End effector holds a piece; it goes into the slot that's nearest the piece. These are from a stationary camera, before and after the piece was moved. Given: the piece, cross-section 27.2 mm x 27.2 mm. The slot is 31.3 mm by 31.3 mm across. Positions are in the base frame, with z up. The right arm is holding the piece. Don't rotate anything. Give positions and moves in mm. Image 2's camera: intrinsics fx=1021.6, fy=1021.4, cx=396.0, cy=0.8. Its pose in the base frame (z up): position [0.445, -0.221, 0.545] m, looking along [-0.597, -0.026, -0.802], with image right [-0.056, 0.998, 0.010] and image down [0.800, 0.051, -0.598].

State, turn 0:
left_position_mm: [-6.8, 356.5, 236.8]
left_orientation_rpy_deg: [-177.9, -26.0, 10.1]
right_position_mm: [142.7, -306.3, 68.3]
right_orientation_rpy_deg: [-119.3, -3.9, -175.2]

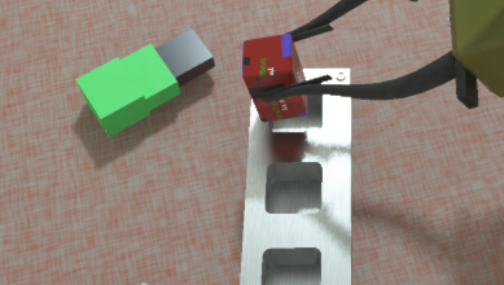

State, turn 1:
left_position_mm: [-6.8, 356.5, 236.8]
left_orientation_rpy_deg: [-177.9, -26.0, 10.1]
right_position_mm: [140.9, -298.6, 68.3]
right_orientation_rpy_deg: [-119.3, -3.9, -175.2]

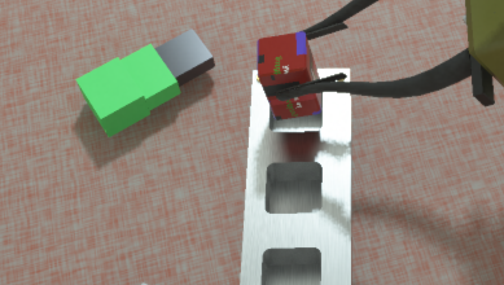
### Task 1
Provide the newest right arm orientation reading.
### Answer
[-119.3, -3.9, -175.2]
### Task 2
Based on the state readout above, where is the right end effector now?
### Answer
[140.9, -298.6, 68.3]
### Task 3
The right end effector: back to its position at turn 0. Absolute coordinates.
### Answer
[142.7, -306.3, 68.3]
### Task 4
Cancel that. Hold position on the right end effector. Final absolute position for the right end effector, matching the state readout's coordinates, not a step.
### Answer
[140.9, -298.6, 68.3]
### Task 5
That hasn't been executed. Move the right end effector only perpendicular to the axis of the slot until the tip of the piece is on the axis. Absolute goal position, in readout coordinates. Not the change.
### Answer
[139.4, -300.6, 68.3]
